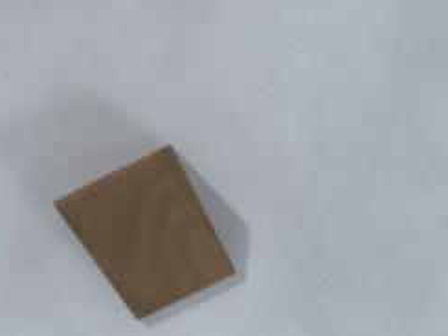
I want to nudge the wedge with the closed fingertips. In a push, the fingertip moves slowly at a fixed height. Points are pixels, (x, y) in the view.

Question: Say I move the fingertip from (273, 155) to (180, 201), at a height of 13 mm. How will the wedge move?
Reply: It slides along with almost no turn.
